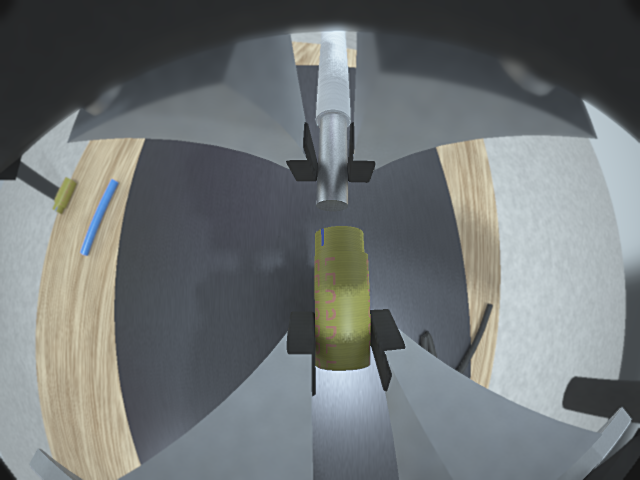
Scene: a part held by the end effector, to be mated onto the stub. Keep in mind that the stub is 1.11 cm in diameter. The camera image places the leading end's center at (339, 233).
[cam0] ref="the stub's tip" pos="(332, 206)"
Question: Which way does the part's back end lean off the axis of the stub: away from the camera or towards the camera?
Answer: Towards
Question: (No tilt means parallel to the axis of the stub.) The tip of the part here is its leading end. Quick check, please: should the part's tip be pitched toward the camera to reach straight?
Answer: Yes
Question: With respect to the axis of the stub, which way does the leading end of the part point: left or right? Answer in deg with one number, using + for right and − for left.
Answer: -3
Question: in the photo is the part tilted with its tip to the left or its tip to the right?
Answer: left
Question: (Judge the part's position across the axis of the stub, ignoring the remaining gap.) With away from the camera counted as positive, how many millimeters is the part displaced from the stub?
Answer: 4.9 mm
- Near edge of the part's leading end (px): (339, 225)
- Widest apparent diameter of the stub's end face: 32 px
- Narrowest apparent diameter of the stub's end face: 11 px
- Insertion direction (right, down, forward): [0.03, -0.97, 0.22]
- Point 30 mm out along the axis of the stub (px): (329, 294)
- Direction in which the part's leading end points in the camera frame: [-0.01, -0.96, 0.27]
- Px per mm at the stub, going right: 2.9
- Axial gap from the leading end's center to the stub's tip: 8.5 mm
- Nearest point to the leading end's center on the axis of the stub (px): (331, 229)
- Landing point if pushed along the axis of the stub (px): (339, 210)
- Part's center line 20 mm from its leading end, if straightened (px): (337, 290)
